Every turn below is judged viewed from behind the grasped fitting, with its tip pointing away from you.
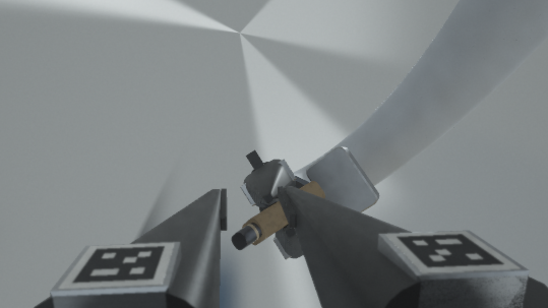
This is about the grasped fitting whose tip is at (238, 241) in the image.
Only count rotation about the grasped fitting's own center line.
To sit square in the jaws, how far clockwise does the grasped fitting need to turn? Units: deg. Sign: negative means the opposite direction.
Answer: -5
